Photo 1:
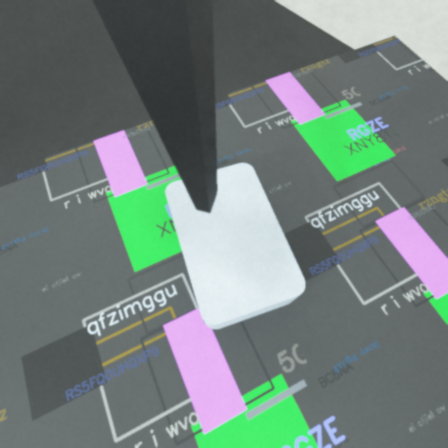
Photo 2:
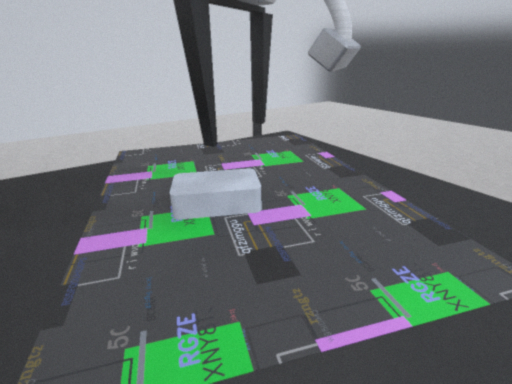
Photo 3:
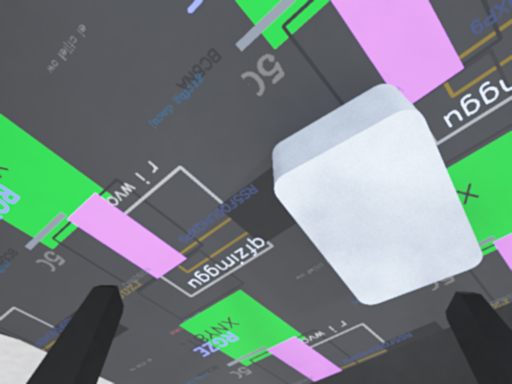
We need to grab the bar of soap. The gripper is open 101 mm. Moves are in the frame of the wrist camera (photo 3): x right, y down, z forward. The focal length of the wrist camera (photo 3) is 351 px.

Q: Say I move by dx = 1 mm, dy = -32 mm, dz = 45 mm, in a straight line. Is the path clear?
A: No
